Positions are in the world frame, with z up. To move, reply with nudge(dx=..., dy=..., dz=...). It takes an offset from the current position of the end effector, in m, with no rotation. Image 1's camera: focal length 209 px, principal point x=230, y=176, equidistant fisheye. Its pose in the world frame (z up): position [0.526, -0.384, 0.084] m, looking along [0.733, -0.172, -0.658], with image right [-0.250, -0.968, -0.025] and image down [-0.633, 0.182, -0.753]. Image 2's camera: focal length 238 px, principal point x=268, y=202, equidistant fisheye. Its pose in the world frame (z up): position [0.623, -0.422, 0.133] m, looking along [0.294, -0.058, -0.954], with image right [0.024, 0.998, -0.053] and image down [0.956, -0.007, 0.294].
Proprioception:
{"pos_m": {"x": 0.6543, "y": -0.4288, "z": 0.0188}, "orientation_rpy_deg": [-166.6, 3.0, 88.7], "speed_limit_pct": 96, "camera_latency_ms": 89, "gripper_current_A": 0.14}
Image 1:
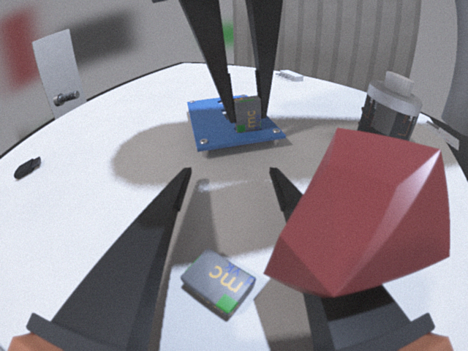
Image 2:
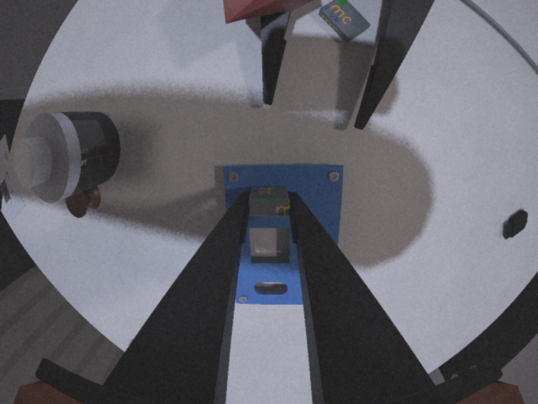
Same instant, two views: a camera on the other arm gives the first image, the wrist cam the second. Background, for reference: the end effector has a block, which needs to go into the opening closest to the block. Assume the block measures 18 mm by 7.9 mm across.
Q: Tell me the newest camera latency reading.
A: 89 ms
